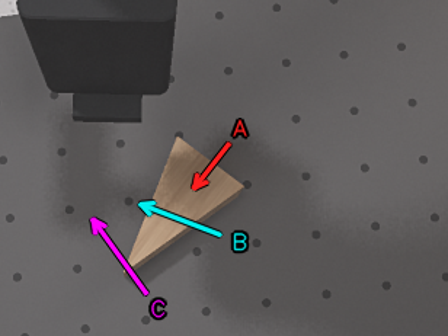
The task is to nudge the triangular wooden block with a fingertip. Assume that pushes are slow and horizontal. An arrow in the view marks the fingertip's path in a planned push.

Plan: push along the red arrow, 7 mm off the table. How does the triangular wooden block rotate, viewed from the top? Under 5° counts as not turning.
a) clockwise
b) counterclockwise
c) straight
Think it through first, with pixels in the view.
The push goes from (228, 144) to (194, 187).
In the view, it goes mostly down.
The center of mass is at (180, 203).
The push's line passes through the center of mass.
Pushing down, through the center of mass, slides it with almost no turn.
Answer: c
